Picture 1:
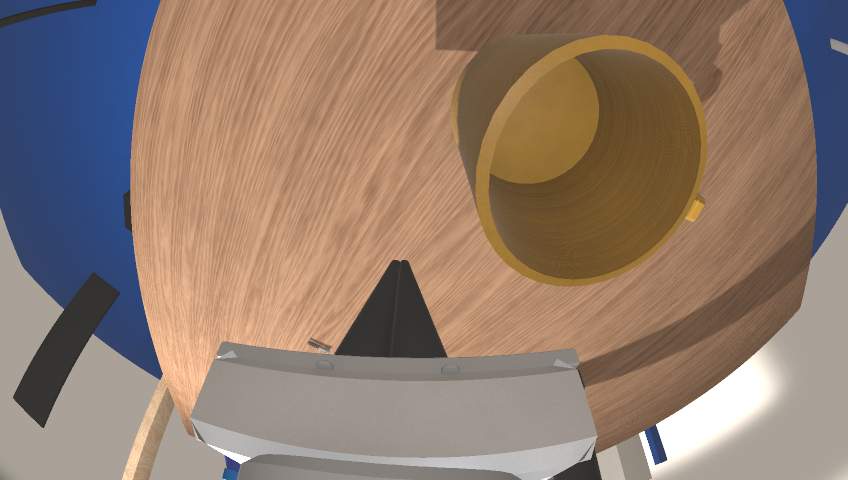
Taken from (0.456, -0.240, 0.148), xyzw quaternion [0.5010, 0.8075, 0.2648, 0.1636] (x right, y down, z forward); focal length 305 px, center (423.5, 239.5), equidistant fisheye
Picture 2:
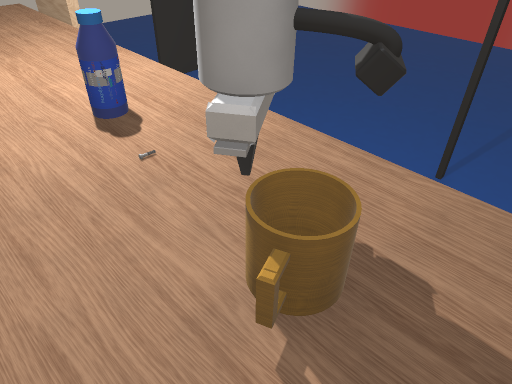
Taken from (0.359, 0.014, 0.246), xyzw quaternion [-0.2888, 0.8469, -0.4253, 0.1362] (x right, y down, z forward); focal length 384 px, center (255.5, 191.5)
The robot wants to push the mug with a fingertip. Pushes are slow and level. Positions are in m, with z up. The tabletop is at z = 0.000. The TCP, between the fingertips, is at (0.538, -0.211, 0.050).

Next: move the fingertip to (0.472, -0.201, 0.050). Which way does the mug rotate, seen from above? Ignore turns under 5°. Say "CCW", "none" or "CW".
CW

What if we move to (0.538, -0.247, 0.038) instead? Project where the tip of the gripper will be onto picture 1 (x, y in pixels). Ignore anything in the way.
(328, 220)

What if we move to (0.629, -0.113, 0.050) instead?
(474, 392)

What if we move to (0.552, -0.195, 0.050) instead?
(419, 297)

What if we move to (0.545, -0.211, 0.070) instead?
(390, 312)

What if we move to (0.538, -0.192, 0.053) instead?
(440, 284)
